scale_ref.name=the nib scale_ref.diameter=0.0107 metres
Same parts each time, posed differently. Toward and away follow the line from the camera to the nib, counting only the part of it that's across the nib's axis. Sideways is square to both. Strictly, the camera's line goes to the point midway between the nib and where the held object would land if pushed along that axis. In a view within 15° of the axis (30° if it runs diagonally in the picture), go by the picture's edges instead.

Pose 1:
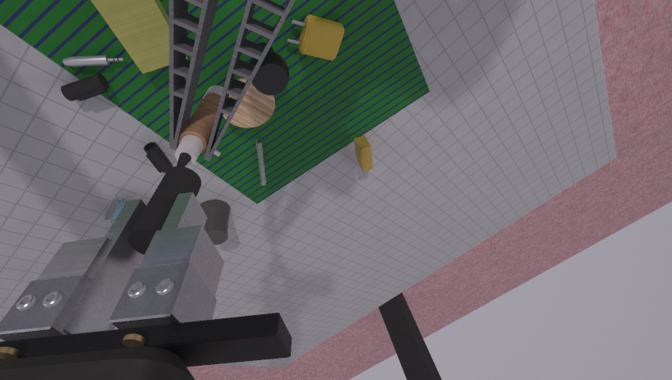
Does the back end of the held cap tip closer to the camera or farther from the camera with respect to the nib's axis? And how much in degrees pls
0°
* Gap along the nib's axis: 8 mm

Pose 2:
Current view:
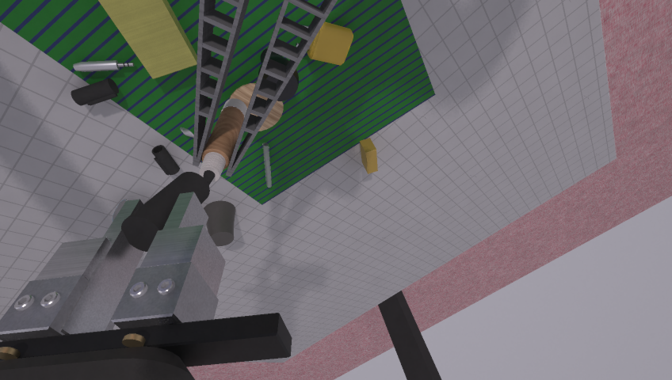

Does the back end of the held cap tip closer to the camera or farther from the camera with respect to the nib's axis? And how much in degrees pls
7° closer
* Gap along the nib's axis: 6 mm

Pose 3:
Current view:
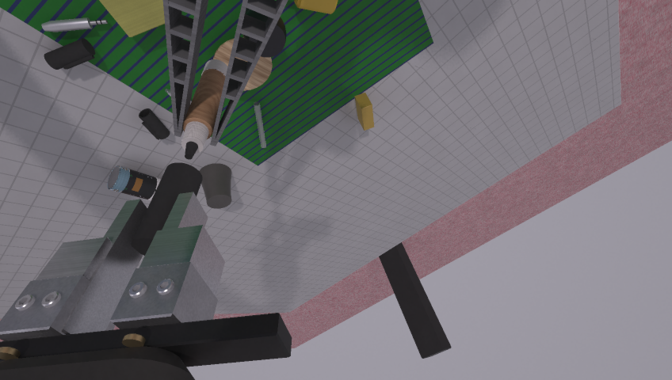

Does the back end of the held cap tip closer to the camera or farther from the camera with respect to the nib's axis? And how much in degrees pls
3° farther
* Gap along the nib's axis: 9 mm

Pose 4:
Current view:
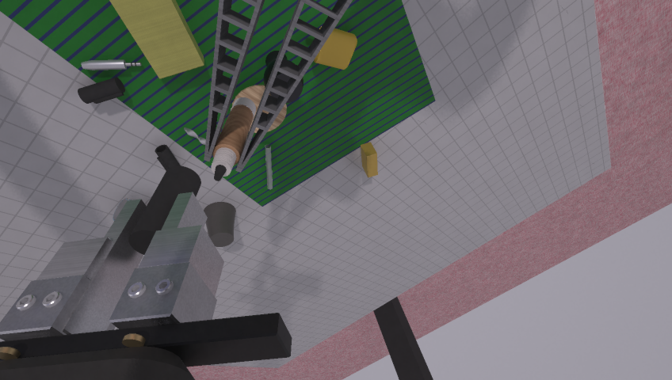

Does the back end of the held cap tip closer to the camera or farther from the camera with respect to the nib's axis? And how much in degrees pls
1° farther
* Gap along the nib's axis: 10 mm

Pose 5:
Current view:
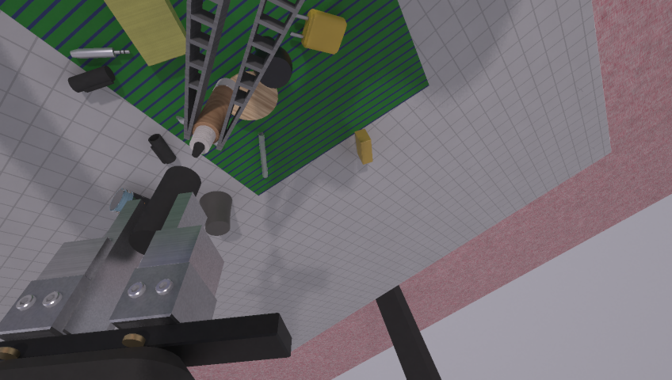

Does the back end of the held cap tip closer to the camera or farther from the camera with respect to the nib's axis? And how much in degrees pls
0°
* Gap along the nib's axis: 19 mm

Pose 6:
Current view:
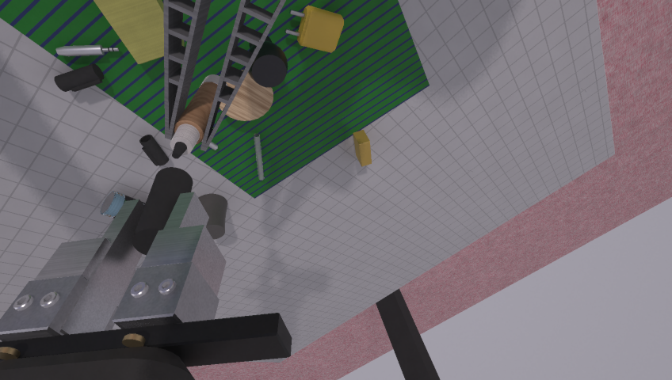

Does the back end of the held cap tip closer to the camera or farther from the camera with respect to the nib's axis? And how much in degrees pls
6° closer
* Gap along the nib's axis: 8 mm

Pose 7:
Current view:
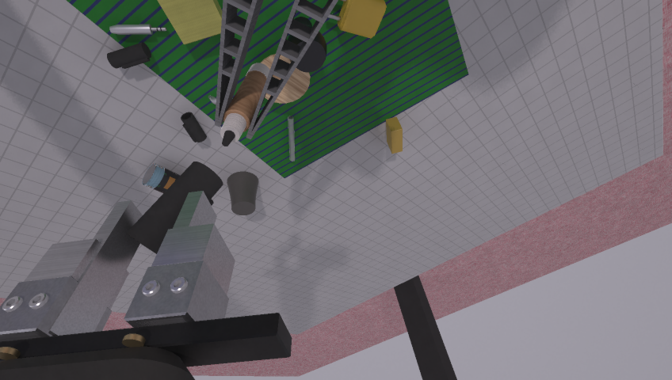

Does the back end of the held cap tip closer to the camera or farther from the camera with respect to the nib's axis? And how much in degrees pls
27° farther
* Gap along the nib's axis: 23 mm
